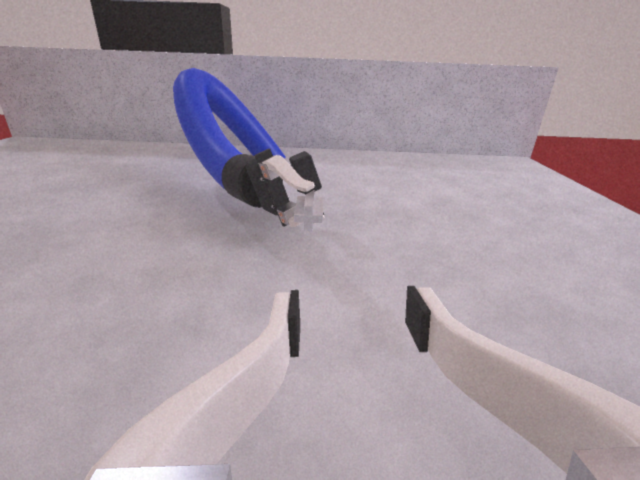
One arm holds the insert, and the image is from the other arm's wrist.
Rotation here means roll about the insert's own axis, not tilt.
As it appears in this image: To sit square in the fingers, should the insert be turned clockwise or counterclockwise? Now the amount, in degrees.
counterclockwise, 18°
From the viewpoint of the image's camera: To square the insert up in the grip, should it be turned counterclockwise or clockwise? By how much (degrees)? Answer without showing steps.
counterclockwise, 18°
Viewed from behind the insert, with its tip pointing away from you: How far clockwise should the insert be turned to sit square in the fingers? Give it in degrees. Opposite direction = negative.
18
